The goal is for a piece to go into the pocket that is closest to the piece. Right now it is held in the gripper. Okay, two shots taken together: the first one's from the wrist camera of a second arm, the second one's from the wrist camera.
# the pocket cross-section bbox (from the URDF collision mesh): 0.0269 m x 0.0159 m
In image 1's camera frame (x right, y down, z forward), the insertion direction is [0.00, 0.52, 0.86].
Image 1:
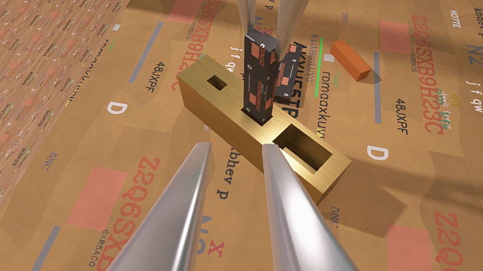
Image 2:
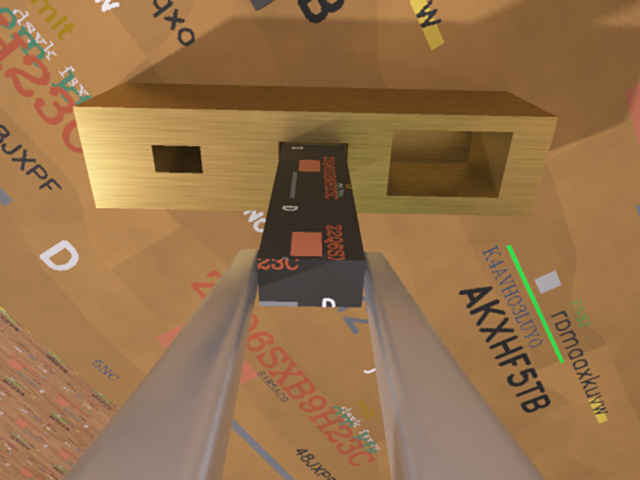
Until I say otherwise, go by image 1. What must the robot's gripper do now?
It's lined up and straight, so push it straight in.
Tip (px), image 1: (257, 111)
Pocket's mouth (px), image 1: (256, 113)
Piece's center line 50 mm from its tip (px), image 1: (260, 74)
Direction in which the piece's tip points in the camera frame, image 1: [0.00, 0.52, 0.86]
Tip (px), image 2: (313, 161)
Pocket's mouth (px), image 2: (313, 162)
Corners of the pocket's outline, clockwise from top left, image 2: (278, 141), (348, 143), (346, 182), (279, 180)
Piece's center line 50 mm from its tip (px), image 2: (312, 216)
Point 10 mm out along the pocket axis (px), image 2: (312, 170)
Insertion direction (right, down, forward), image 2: [0.00, -0.48, 0.87]
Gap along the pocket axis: 1 mm
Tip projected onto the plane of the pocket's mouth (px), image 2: (313, 160)
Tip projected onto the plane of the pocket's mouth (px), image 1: (257, 112)
